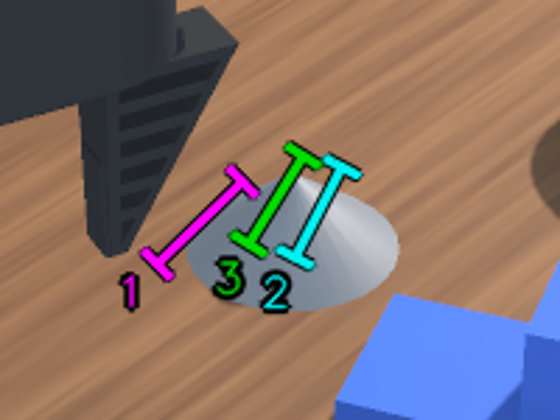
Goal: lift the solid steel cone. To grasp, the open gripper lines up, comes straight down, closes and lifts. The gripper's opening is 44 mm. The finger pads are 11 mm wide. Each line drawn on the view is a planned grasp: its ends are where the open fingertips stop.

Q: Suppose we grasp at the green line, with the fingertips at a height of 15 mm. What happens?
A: It slips out of the fingers as they lift.
